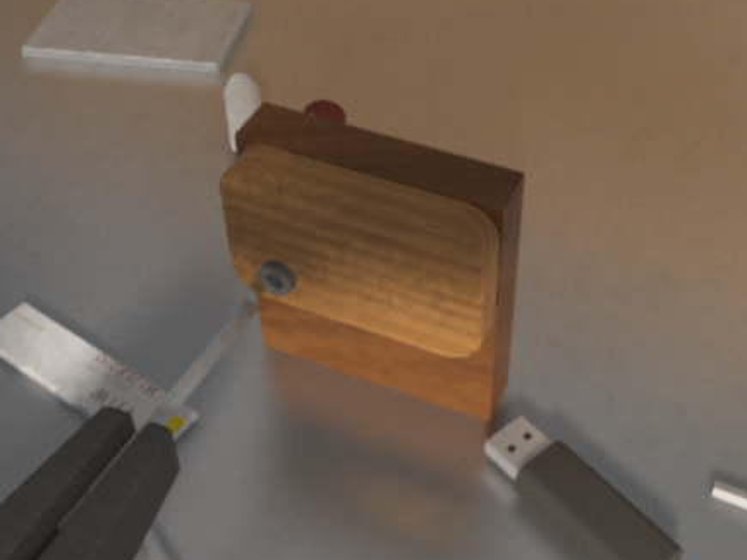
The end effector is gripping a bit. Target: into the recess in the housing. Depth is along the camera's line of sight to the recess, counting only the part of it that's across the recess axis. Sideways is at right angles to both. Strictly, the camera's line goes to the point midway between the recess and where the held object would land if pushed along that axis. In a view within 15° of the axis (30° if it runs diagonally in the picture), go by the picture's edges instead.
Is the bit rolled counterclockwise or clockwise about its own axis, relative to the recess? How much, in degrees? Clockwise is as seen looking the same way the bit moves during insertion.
Unclear from this view: somewhere between 34° clockwise and 5° counterclockwise. A closer look or another angle would help.
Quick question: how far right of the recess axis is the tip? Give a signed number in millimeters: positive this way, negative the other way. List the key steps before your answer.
Tip at [251, 306], recess at [274, 282]
Gap along the axis ≈ 8.6 mm
Pushed straight in, it lands at [270, 280]
Its miss has a component of 3.9 px left
Scale that way ≈ 4.32 px/mm
Offset = 3.9 / 4.32 = 0.9 mm
Answer: -0.9
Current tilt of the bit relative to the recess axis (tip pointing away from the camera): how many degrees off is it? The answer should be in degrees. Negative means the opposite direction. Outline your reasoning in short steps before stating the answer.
If it were straight, the bit would be seen about 57° from end-on
It's seen about 58° from end-on
Its rear end leans 58 - 57 = 1° away from the camera, so its tip points towards the camera
Answer: -1
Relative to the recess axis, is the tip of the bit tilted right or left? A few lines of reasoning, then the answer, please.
Tip at [251, 306]
30 mm back along its center line: [170, 403]
If it were straight, that would be at [177, 406]
The difference has a component of 6.4 px left
At about 4.86 px/mm, that's 6.4 / 4.86 = 1.3 mm
Its rear end leans asin(1.3 / 30) = 2° that way, so its tip points right
Answer: right
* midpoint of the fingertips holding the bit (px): [145, 433]
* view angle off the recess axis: 55°
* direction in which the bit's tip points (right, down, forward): [0.42, -0.57, 0.71]
